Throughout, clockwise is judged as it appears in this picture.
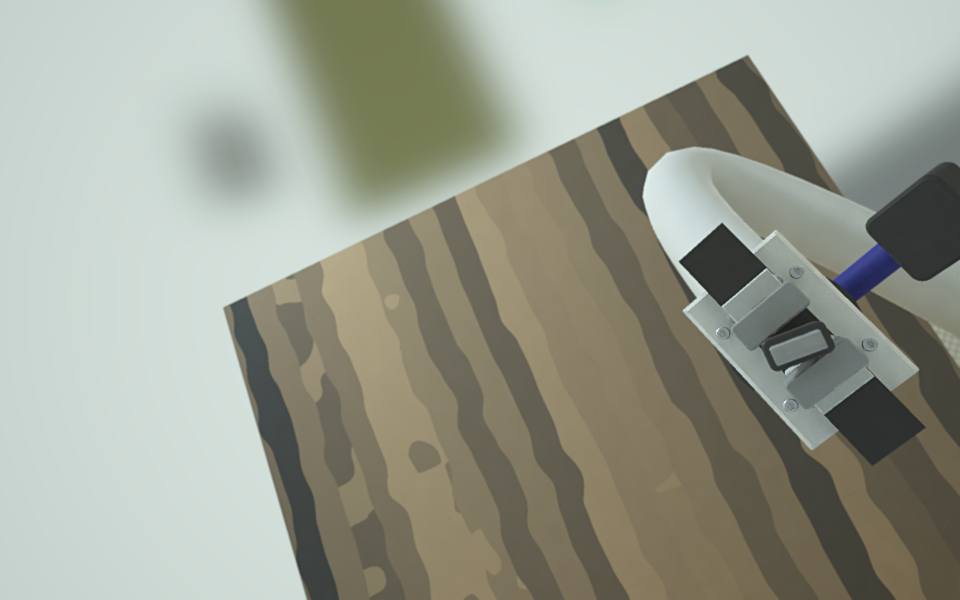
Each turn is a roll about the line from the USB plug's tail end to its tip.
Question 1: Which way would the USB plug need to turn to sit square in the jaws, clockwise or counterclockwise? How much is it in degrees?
counterclockwise, 18.7°
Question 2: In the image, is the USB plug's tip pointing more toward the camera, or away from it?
toward
